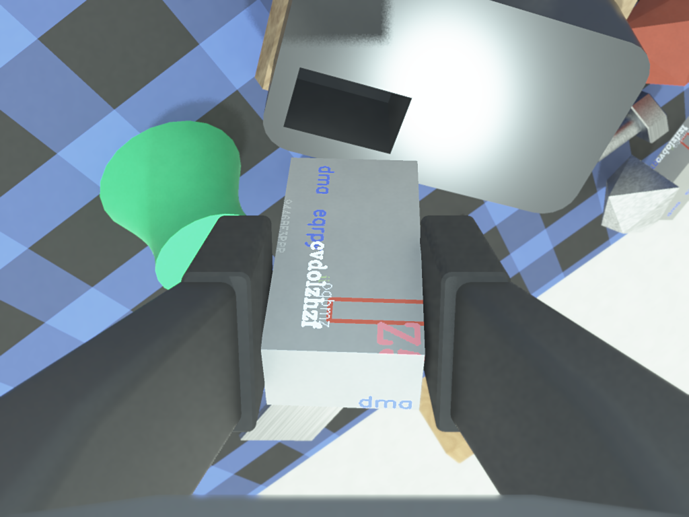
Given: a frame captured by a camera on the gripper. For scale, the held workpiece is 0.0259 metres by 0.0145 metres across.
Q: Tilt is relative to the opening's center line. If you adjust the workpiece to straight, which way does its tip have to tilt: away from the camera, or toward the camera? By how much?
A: Away from the camera, 2 degrees
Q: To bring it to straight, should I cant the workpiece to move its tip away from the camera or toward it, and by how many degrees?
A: Tip away from the camera, 2°
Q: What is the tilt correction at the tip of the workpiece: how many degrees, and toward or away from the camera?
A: 2° away from the camera
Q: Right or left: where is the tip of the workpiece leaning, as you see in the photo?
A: right
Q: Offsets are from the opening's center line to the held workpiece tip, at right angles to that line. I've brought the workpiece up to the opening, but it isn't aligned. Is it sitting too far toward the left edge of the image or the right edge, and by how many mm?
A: The right edge, 2.1 mm
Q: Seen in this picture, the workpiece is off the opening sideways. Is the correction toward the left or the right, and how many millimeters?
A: Toward the left, 2.1 mm
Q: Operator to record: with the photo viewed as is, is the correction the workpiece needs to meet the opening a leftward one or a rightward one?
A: Leftward
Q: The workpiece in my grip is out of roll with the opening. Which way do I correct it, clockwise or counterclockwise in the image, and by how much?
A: Clockwise, by 16°.
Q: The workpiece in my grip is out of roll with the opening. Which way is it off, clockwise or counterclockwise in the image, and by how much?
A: Counterclockwise, by 16°.
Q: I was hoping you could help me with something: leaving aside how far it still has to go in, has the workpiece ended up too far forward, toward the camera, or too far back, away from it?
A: forward
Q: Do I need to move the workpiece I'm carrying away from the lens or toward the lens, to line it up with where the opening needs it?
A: I need to move it away from the lens.
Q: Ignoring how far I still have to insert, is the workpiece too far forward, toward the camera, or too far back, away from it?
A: It's too far forward.
